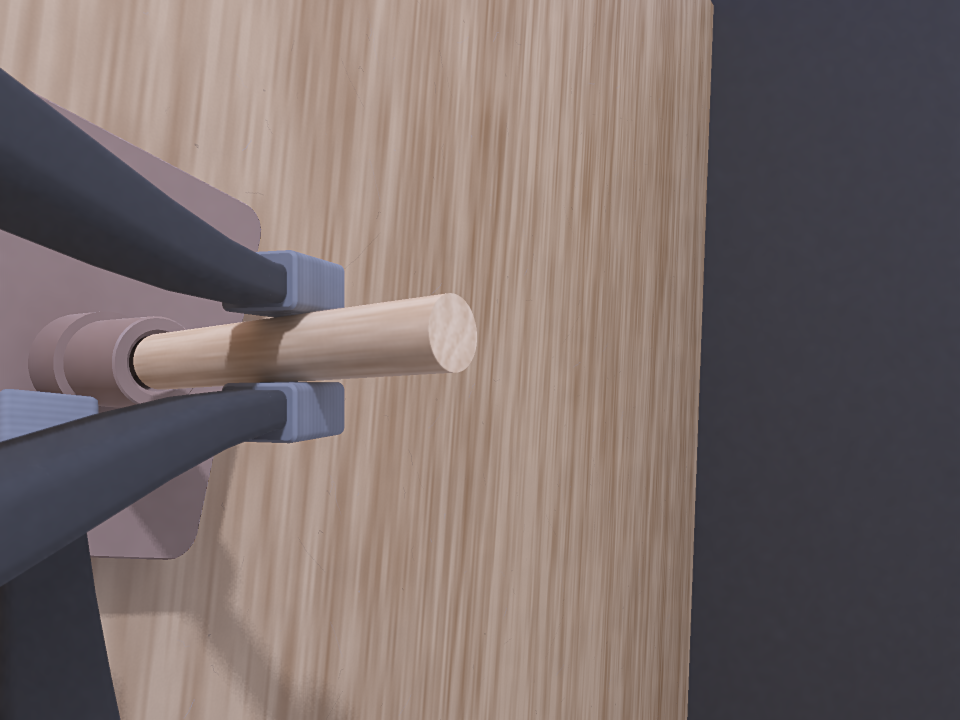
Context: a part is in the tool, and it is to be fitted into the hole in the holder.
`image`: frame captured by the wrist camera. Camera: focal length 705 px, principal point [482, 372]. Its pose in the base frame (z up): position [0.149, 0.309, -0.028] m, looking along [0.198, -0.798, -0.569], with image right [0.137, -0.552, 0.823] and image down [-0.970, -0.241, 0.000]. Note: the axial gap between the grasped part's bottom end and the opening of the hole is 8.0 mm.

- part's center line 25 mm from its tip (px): [238, 354]
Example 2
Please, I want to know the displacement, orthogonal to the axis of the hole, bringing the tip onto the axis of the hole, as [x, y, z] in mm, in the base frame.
[1.0, -4.3, 0.0]
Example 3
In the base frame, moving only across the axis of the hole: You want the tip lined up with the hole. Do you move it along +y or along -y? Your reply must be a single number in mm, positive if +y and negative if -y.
-4
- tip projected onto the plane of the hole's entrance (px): [139, 362]
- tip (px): [160, 361]
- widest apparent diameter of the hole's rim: 58 px
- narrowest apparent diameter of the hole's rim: 54 px
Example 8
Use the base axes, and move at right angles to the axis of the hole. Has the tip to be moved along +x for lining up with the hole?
yes
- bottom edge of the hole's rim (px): [160, 391]
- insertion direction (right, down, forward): [-0.82, 0.00, 0.57]
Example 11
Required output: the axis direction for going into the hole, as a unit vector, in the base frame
[0.00, 0.00, -1.00]
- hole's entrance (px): [159, 362]
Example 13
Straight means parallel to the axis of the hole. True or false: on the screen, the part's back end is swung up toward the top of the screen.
True
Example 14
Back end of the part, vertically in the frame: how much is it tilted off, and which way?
3°, up
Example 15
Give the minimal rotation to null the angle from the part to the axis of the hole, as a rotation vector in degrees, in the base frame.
[1, -3, 0]
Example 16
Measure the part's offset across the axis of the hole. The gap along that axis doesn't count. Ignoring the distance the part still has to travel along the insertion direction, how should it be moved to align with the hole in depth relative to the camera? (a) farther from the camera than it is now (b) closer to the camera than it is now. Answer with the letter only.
a
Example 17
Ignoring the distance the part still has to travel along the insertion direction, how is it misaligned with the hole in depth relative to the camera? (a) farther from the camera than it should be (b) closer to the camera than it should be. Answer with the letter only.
b
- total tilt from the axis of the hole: 3 degrees
